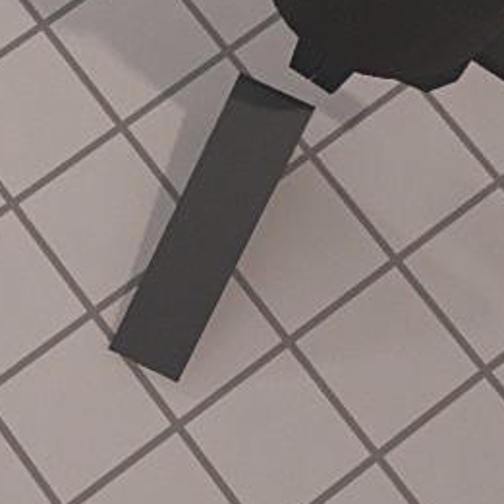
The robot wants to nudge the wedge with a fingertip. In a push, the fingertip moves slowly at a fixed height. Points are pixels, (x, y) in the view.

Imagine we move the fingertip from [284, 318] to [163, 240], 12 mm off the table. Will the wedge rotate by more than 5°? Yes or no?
Yes
